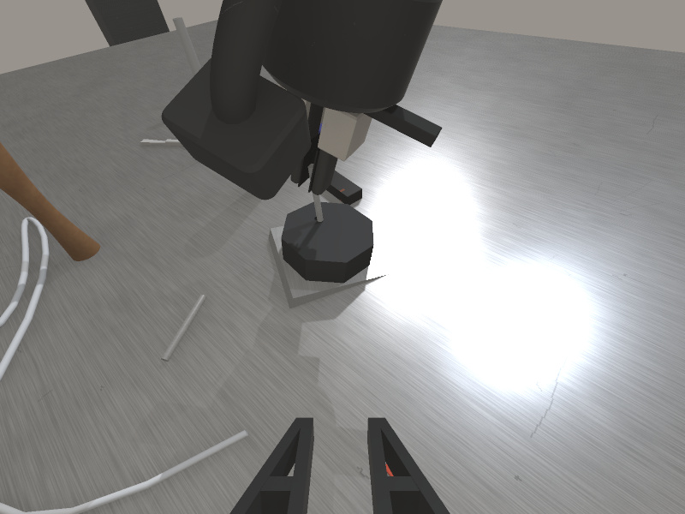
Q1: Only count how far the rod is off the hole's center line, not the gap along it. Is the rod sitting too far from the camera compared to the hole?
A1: No
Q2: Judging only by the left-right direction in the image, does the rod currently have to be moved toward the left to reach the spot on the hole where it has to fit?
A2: Yes
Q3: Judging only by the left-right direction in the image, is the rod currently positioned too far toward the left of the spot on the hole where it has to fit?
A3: No
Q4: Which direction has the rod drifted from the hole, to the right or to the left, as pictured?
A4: It has drifted to the right.
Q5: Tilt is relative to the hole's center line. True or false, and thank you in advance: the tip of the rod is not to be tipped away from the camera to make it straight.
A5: True
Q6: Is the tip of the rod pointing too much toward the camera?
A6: No
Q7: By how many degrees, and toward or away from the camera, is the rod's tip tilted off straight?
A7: 6.3 degrees, away from the camera.
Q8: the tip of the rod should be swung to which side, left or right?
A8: left
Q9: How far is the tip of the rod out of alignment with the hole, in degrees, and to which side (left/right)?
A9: 7.9 degrees, right
